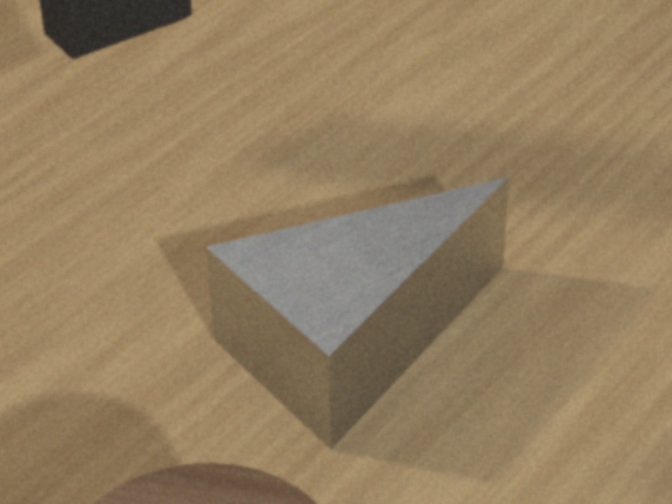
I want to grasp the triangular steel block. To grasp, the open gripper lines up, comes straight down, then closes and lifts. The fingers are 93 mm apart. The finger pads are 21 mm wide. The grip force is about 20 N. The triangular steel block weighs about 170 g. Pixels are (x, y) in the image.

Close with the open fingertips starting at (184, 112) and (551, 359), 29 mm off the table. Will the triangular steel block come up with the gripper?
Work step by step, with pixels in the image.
Way in: clear.
Between the pads: nothing. They close 7 mm short of it.
Answer: No.
